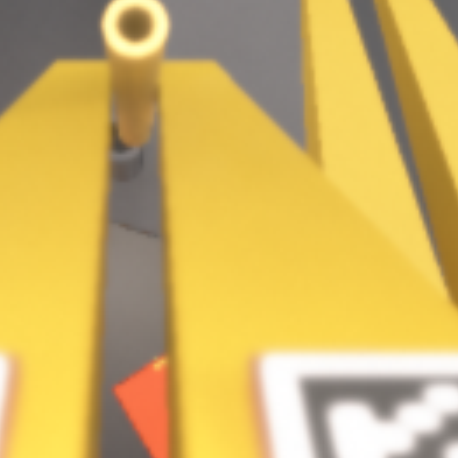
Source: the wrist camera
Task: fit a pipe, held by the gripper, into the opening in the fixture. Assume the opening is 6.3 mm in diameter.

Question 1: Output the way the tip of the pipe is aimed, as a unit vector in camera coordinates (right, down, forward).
[-0.01, 0.23, 0.97]
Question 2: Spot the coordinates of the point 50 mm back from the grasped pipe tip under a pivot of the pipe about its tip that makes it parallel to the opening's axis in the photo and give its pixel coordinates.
[134, 95]
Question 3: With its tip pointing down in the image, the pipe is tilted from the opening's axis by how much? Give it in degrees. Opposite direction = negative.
-1
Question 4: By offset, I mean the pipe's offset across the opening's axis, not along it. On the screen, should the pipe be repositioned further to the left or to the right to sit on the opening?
It should be repositioned further to the left.
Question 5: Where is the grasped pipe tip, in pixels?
[135, 129]
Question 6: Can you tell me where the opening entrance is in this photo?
[120, 137]
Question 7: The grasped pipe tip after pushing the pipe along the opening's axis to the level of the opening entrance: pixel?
[135, 141]
